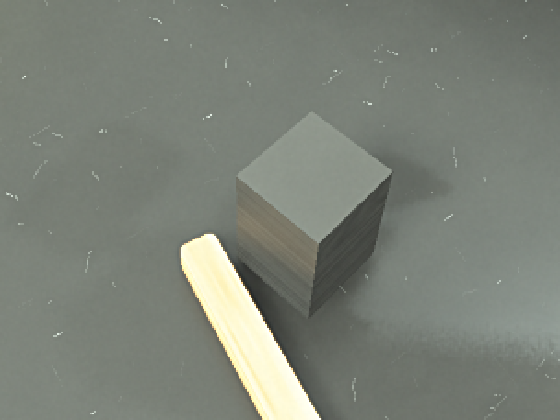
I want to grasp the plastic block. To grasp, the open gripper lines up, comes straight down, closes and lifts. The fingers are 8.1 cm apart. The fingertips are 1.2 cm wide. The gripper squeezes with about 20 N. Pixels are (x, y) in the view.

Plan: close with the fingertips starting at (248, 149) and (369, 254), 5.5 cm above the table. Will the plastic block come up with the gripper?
Yes
